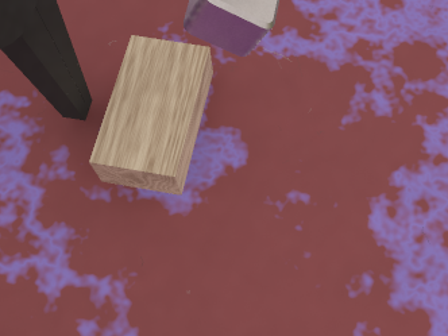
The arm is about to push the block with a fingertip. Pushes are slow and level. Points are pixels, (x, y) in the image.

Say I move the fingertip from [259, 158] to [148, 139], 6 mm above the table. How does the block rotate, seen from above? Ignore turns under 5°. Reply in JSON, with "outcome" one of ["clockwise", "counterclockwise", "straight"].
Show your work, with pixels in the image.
In the image, it goes mostly left.
The center of mass is at [156, 113]. Projected to the push's height, it's at [158, 119].
The push's line passes below the center of mass.
Pushing left, below the center of mass, turns it clockwise.
Answer: {"outcome": "clockwise"}
